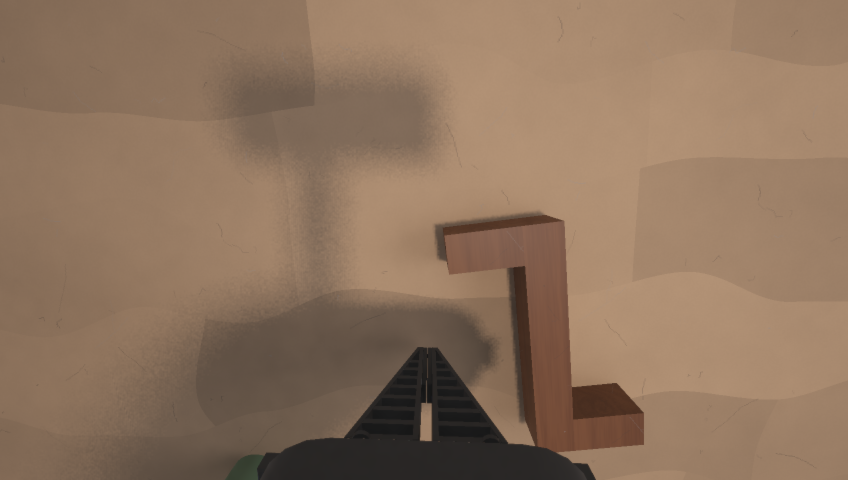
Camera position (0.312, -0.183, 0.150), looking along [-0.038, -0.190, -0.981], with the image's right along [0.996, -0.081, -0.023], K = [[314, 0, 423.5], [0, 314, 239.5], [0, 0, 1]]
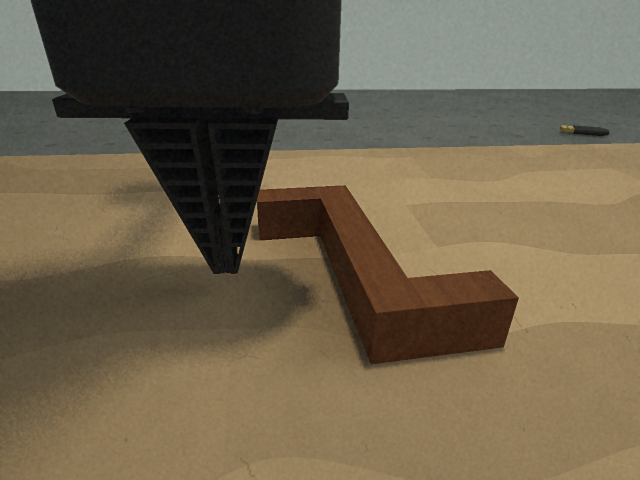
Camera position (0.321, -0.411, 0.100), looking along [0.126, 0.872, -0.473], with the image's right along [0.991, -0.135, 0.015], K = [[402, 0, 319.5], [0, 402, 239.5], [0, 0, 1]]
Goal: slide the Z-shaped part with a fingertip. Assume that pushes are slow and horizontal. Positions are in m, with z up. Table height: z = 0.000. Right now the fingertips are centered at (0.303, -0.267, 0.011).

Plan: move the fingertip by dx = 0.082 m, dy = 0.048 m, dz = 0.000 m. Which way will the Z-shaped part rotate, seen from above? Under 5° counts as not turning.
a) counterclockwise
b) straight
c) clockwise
c

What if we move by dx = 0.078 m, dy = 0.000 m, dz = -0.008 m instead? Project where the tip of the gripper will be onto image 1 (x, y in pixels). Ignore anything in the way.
(584, 337)

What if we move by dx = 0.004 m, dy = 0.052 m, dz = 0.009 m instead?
(426, 254)

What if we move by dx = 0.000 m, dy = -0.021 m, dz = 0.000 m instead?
(430, 394)

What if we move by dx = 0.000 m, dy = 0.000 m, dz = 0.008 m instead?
(427, 364)
